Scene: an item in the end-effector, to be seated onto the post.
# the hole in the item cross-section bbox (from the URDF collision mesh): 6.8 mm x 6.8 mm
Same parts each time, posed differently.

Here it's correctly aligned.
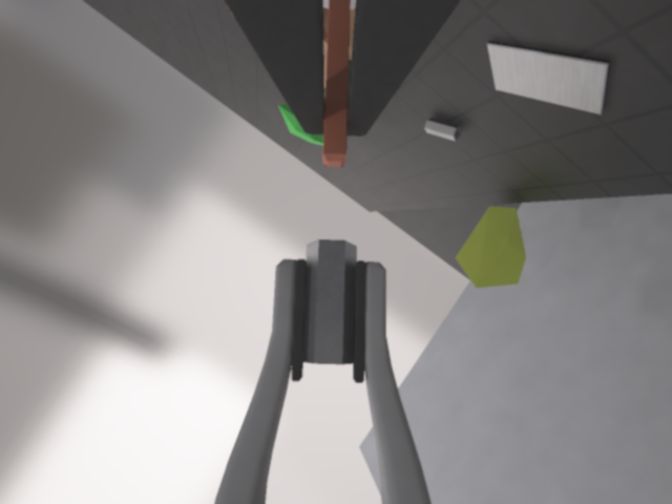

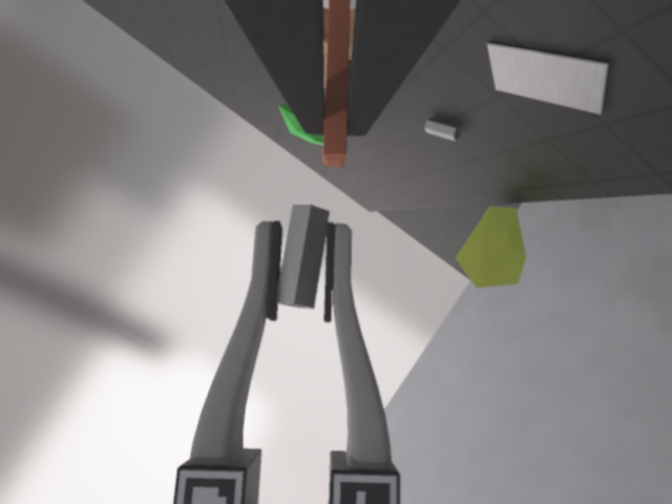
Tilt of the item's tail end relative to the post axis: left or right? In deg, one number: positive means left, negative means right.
7.0
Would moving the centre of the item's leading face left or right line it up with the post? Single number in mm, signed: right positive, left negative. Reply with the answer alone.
6.2
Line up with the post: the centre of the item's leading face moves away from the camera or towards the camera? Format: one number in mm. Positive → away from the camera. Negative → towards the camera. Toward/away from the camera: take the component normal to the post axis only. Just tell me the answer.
-18.1
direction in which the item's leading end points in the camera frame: [0.15, -0.97, 0.20]
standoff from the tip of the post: 7.8 mm

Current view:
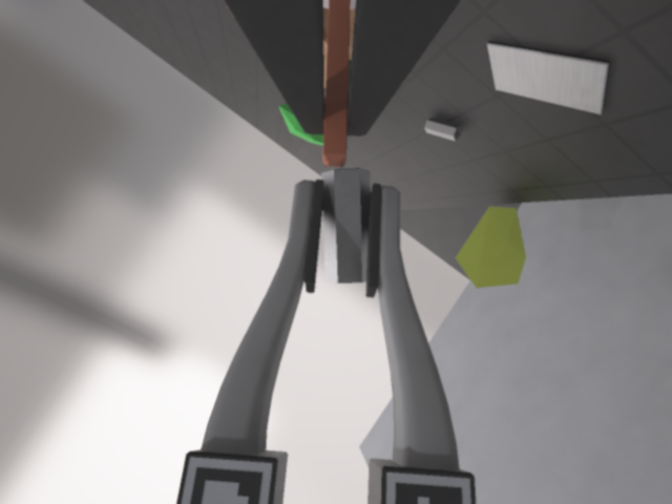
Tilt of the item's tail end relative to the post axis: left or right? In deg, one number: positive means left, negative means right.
-3.5
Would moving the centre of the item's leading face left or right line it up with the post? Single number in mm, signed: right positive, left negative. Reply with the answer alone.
-3.1
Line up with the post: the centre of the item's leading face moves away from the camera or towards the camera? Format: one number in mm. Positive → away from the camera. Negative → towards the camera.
0.1
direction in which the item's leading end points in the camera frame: [-0.03, -0.99, -0.10]
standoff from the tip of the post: 2.0 mm

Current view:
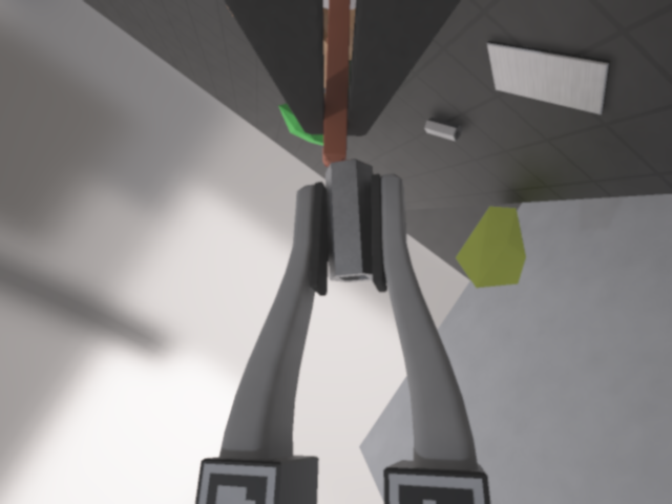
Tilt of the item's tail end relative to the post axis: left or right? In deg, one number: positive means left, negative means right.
-4.1
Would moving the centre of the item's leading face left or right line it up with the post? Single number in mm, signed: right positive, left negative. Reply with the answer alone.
-3.8
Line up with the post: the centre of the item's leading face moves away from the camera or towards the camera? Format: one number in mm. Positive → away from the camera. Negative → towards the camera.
0.6
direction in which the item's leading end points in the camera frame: [-0.04, -0.97, 0.22]
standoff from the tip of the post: 1.6 mm

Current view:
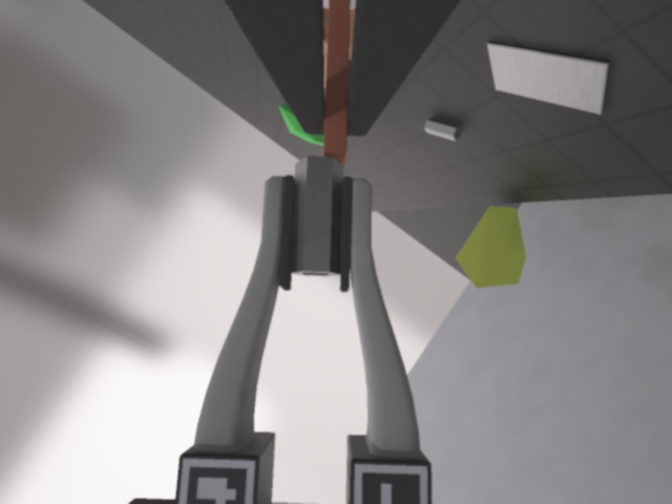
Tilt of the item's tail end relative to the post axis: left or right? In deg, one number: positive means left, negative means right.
-0.1
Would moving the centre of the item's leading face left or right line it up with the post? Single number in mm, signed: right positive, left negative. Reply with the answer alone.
4.0
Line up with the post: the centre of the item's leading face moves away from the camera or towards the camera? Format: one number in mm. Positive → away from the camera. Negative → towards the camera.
0.6
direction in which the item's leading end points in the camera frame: [0.03, -0.99, 0.15]
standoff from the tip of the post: 0.5 mm

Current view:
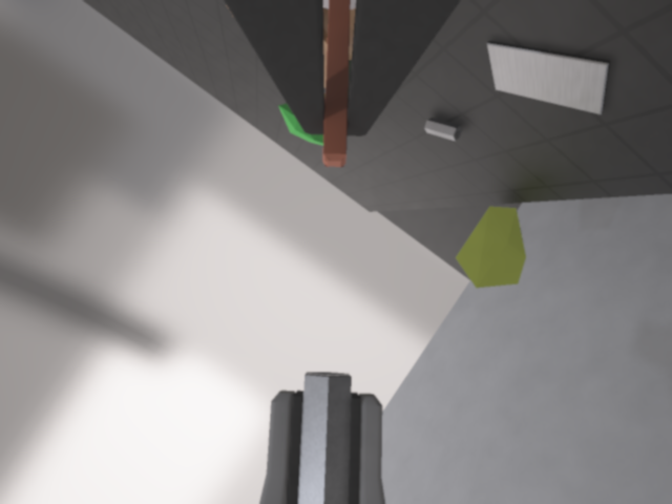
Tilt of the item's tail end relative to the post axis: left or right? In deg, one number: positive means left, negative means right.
0.4
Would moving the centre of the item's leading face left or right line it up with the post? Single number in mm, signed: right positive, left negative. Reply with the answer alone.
0.0
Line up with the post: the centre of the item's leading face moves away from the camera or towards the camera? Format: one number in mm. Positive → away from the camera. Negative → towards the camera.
-2.3
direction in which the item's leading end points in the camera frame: [0.04, -0.98, 0.20]
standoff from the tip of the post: 55.3 mm

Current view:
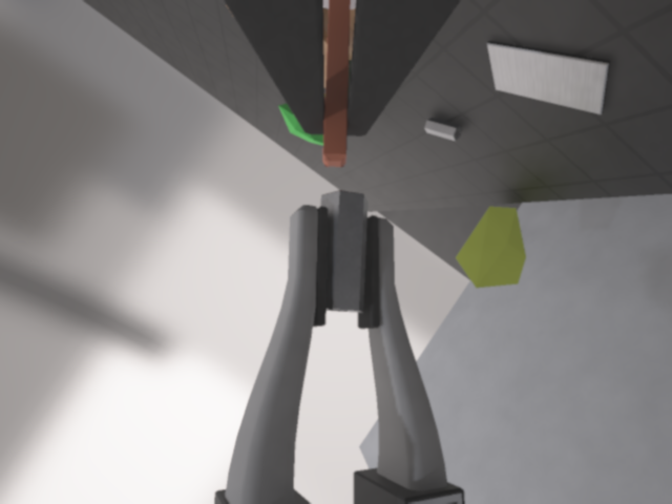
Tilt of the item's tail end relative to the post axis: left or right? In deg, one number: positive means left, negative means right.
1.6
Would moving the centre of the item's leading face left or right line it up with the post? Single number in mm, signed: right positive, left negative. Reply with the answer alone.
-3.1
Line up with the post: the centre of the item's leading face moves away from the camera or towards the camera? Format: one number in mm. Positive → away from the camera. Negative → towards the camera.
0.1
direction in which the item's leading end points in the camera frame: [0.06, -0.98, 0.18]
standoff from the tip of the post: 9.7 mm

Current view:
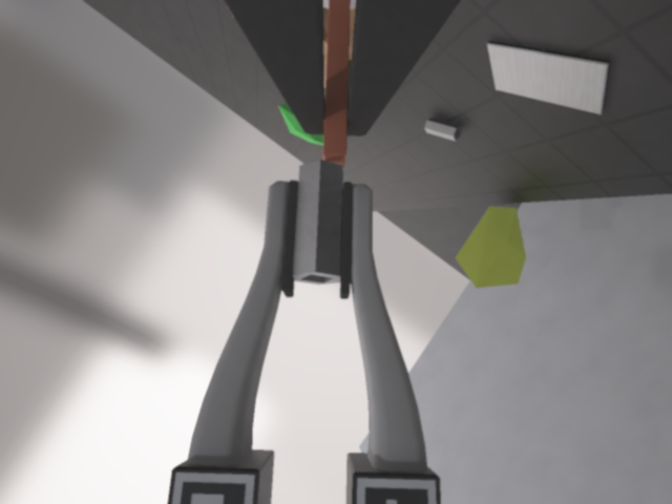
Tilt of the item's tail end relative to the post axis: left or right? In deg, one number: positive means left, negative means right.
0.3
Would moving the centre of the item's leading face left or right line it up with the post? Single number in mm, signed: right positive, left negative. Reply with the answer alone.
3.3
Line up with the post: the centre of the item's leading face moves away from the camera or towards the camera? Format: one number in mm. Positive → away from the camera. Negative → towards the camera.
0.4
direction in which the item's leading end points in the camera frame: [0.03, -0.96, 0.29]
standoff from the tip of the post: 2.5 mm
